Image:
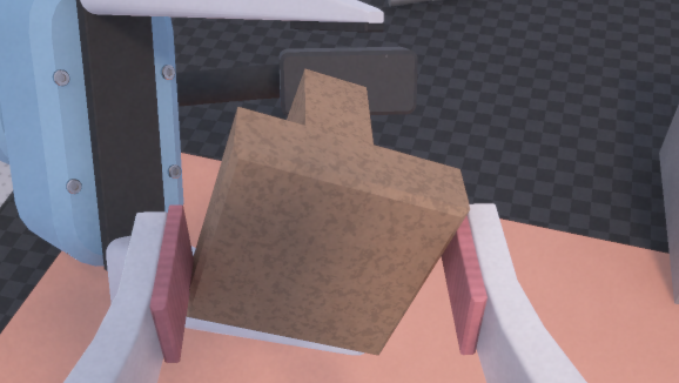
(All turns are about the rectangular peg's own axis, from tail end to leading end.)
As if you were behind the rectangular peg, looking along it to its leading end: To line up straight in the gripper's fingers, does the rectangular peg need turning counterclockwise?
yes
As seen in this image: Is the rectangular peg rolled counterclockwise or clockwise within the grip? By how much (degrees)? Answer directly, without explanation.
clockwise, 19.8 deg
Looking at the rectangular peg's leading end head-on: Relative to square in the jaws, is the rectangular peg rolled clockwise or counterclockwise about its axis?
counterclockwise
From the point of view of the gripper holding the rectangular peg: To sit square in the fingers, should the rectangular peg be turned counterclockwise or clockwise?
counterclockwise
